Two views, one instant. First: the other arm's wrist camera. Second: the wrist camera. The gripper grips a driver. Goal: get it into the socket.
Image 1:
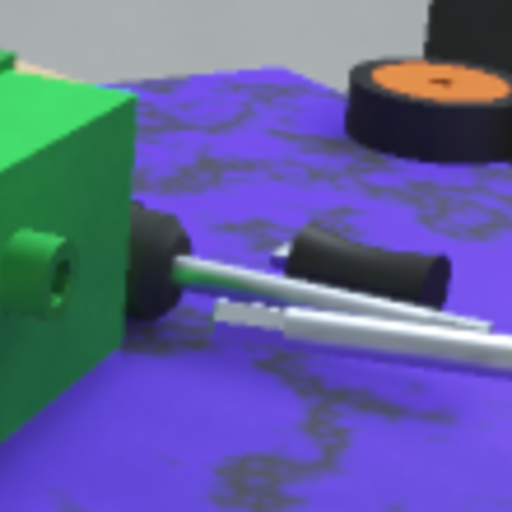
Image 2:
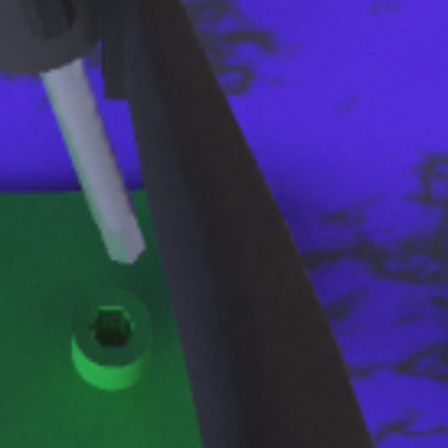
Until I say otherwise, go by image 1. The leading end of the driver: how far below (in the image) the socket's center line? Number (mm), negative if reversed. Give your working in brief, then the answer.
Tip at [213, 318], socket at [61, 281]
Gap along the axis ≈ 23.9 mm
Pushed straight in, it lands at [56, 284]
Its miss has a component of 3.8 px toward the bottom of the picture
Scale that way ≈ 7.08 px/mm
Offset = 3.8 / 7.08 = 0.5 mm
=> +0.5
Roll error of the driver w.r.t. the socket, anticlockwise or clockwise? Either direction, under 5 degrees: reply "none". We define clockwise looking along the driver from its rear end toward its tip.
Clockwise
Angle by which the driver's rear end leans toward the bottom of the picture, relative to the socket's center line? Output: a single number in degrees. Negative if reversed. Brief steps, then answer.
Tip at [213, 318]
30 mm back along its center line: [431, 348]
If it were straight, that would be at [423, 364]
The difference has a component of 18.1 px toward the top of the picture
At about 7.47 px/mm, that's 18.1 / 7.47 = 2.4 mm
Its rear end leans asin(2.4 / 30) = 5° that way, so its tip points toward the bottom of the picture
=> -5
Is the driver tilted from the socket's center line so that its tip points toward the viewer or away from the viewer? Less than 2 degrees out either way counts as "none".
Toward
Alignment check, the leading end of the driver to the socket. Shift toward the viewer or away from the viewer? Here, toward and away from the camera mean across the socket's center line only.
Away
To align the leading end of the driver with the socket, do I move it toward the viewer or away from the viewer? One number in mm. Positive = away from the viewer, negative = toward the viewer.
+1.3
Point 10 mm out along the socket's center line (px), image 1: [125, 295]
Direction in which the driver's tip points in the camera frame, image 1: [-0.98, -0.14, 0.14]
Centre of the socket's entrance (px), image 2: [112, 326]
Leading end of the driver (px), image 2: [126, 245]
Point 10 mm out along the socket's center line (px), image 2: [113, 294]
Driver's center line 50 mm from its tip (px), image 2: [53, 42]
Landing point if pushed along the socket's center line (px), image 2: [121, 326]
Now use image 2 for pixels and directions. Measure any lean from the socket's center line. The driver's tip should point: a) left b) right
a
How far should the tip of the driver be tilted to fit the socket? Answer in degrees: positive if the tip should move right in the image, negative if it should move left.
-12°
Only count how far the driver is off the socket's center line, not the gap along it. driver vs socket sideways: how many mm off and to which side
1.4 mm, right
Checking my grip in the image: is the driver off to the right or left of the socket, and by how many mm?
Right, 1.4 mm
